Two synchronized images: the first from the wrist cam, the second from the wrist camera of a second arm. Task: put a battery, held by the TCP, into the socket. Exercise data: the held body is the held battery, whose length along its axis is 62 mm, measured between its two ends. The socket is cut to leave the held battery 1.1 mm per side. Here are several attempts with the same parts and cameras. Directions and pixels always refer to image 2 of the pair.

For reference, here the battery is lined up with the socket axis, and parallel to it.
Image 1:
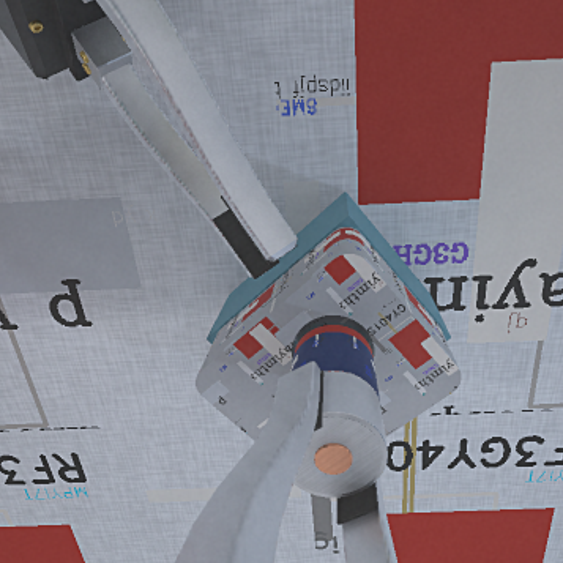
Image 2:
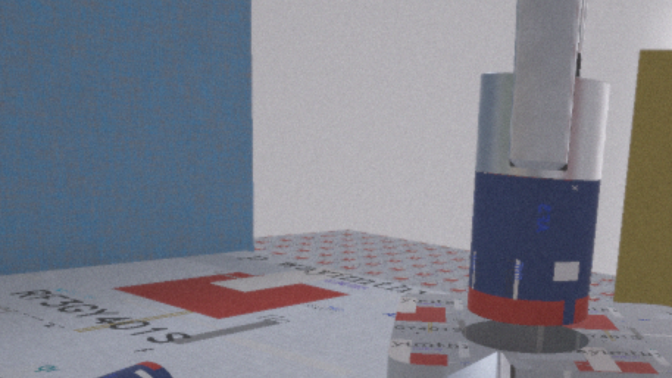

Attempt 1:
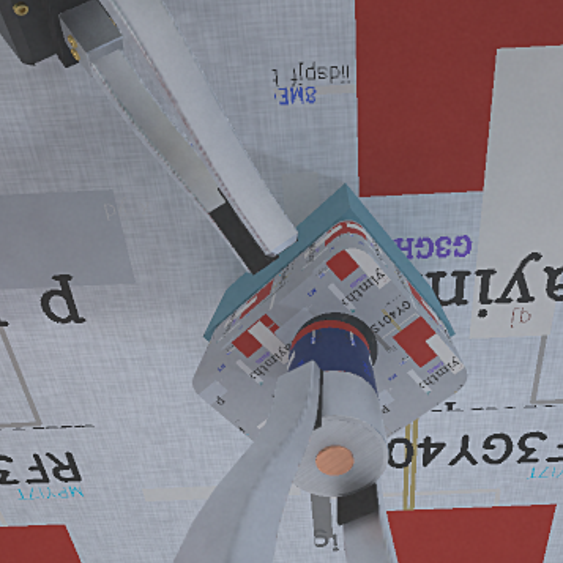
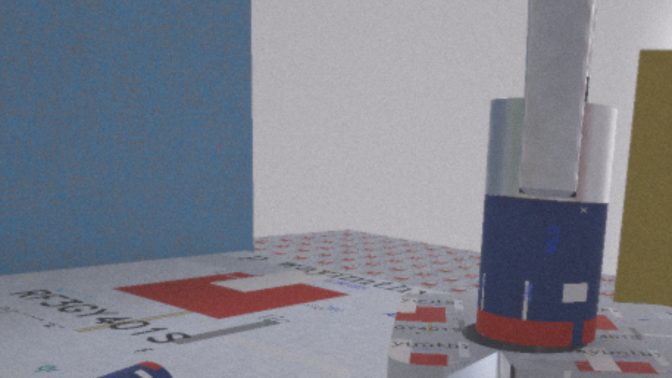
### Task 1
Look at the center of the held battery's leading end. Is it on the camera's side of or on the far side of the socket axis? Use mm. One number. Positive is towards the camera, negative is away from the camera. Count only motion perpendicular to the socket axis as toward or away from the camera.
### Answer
0.1
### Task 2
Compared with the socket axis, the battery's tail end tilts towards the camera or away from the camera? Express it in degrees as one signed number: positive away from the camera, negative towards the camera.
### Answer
2
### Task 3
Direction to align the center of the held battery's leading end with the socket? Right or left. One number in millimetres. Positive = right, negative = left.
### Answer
-2.7
